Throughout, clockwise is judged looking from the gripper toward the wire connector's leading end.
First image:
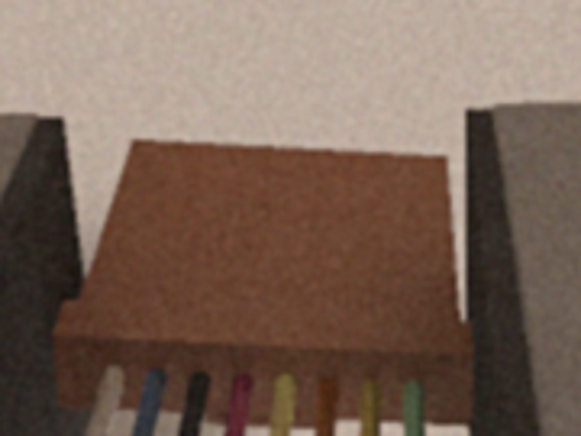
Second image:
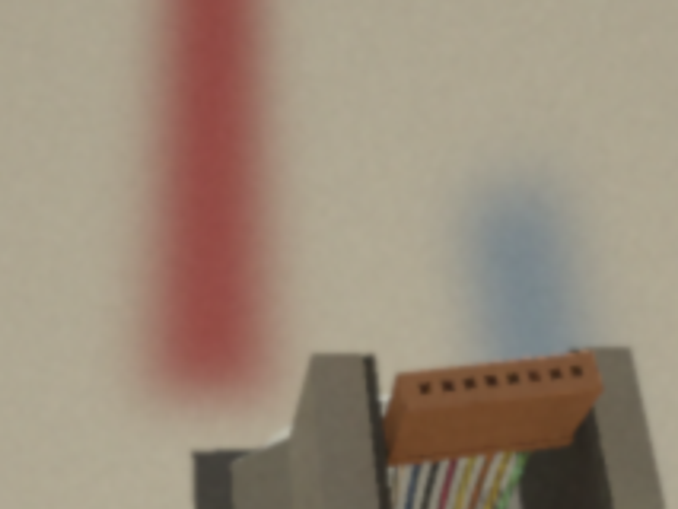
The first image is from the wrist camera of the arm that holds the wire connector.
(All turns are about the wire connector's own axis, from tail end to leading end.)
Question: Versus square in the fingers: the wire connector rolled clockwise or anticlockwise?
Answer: Clockwise
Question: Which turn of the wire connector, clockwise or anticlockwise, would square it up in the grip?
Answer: Anticlockwise
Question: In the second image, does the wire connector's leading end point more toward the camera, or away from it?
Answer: Toward
